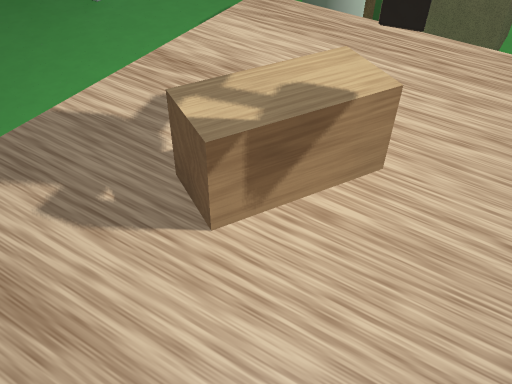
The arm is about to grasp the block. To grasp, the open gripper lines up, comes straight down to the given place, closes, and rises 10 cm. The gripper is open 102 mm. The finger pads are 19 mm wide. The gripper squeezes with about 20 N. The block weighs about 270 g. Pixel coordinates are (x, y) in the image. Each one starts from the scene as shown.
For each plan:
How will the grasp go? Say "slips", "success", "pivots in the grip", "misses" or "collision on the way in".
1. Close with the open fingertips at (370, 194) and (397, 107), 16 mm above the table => slips
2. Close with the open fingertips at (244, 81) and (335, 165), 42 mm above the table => success
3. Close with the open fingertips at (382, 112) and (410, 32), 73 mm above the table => misses
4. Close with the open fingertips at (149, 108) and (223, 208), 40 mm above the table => success
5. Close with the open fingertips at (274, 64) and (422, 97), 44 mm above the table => slips
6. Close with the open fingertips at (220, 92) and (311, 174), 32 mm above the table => success
